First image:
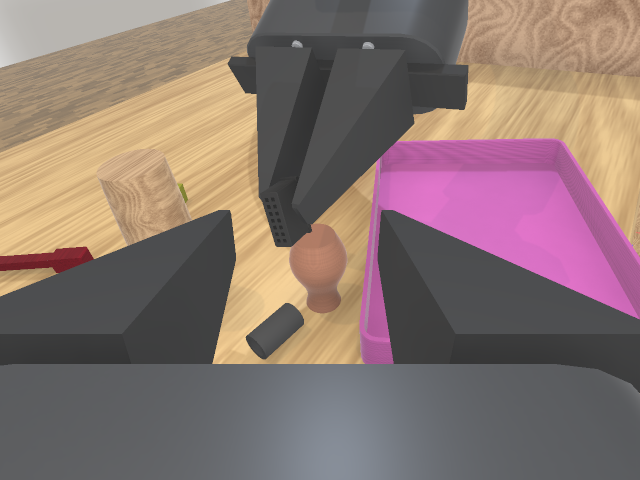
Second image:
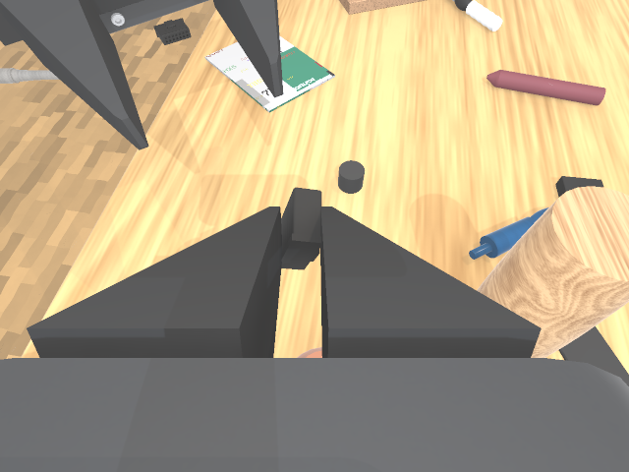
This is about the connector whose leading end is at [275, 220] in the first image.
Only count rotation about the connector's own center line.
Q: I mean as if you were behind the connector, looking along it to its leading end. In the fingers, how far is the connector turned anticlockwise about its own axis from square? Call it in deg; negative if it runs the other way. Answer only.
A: -14
